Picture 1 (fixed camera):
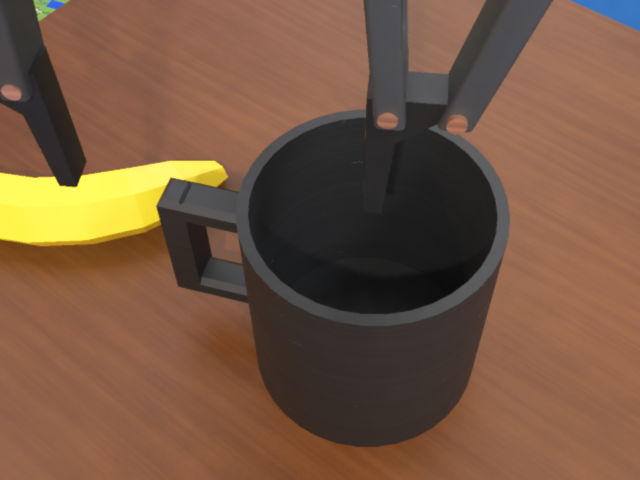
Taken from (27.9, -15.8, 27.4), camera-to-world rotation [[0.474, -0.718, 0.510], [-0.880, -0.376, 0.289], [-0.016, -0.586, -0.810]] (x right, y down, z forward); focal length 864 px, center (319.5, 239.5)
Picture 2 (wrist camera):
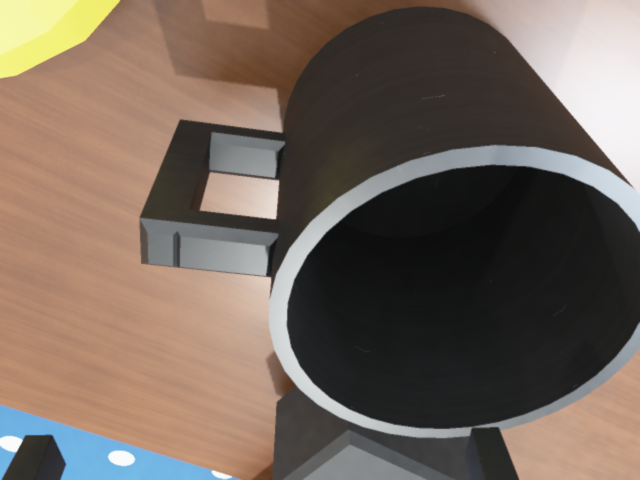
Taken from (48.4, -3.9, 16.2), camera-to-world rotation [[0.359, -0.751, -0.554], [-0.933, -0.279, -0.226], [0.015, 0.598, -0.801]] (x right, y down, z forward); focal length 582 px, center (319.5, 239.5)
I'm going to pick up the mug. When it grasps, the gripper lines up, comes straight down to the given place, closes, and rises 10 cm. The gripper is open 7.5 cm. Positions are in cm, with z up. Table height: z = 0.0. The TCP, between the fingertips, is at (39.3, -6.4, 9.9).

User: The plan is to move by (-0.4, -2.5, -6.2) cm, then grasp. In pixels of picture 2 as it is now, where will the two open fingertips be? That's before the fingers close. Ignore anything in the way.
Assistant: (225, 279) and (489, 275)

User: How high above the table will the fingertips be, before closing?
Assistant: 3.7 cm

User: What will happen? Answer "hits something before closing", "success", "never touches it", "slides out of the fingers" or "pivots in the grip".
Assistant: hits something before closing

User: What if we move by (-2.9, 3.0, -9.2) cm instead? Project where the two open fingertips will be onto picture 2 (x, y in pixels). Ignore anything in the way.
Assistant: (51, 231) and (281, 228)
